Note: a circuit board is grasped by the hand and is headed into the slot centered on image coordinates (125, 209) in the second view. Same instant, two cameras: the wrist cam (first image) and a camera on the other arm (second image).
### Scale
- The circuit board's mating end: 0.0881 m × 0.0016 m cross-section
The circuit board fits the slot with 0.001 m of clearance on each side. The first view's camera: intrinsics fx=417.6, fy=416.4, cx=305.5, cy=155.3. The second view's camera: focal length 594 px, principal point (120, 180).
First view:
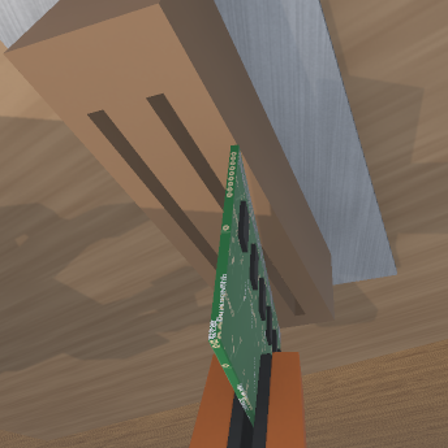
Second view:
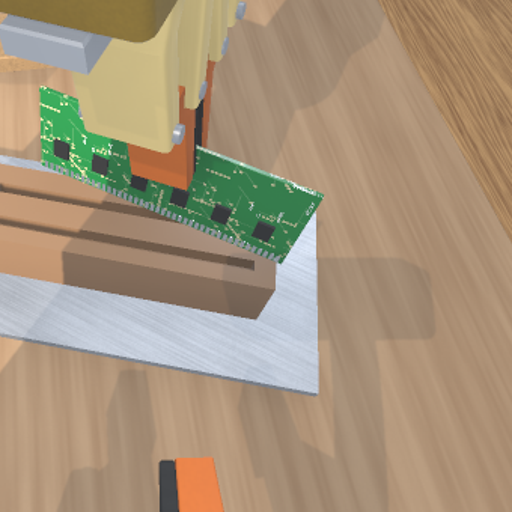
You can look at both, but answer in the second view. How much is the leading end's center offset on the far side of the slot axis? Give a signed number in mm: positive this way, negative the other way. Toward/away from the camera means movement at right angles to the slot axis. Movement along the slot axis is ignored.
-0.2

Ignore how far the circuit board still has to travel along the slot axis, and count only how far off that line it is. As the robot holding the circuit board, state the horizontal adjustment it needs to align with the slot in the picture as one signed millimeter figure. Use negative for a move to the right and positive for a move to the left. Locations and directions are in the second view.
+10.9 mm

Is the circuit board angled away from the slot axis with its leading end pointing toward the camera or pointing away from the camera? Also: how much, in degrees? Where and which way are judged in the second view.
2 degrees toward

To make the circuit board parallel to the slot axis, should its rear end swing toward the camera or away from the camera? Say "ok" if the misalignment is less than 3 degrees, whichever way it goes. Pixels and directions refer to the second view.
ok

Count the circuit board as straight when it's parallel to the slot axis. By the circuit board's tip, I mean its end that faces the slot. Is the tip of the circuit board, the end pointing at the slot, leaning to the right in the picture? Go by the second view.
No

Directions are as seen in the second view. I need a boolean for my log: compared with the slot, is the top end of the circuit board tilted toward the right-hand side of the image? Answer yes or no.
yes

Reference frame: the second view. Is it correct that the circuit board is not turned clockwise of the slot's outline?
No
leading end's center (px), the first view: (262, 264)
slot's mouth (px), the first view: (247, 235)
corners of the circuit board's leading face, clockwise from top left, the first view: (232, 152), (240, 151), (280, 331), (275, 331)
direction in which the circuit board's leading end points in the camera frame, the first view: [-0.05, -0.69, 0.72]
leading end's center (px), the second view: (157, 211)
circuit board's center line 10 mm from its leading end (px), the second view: (161, 194)
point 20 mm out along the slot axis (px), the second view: (129, 175)
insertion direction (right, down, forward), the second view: [-0.05, 0.57, 0.82]
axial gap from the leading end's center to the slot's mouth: 2.0 mm
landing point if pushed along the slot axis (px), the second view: (157, 214)
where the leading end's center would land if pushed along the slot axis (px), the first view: (263, 258)
